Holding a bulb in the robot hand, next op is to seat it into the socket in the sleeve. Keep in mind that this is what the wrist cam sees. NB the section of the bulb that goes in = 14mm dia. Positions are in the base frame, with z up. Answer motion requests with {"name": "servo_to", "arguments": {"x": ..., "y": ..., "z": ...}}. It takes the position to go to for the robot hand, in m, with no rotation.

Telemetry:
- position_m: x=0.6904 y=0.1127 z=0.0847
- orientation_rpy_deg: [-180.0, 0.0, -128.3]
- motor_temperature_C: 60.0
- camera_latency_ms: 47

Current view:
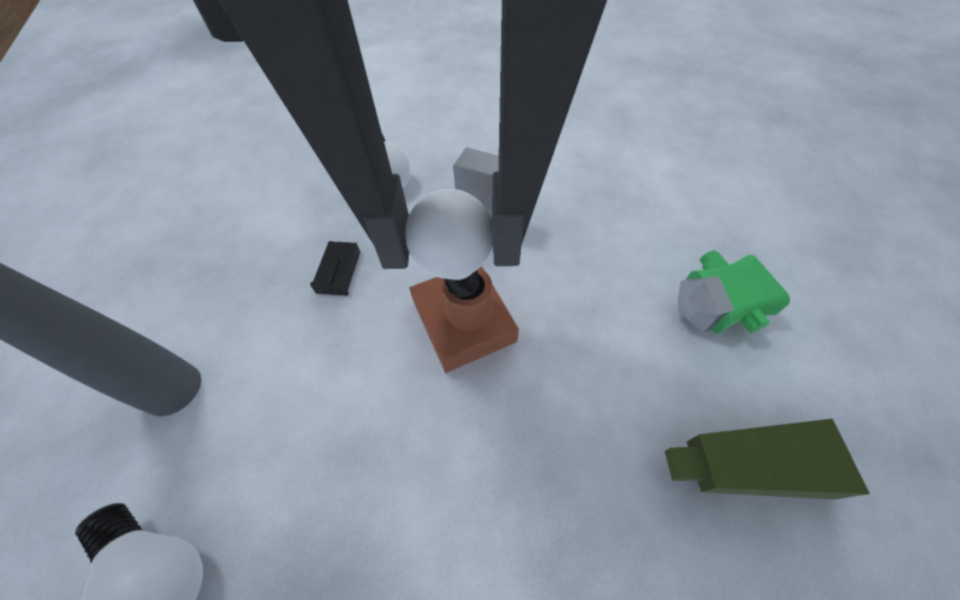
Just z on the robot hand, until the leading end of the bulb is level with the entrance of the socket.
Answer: {"name": "servo_to", "arguments": {"x": 0.6904, "y": 0.1127, "z": 0.0827}}

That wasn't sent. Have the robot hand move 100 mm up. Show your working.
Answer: Now at x=0.6904 y=0.1127 z=0.0847
Move by x=0.0000 y=0.0000 z=0.1000
x: 0.6904 + 0.0000 = 0.6904
y: 0.1127 + 0.0000 = 0.1127
z: 0.0847 + 0.1000 = 0.1847
Final answer: {"name": "servo_to", "arguments": {"x": 0.6904, "y": 0.1127, "z": 0.1847}}
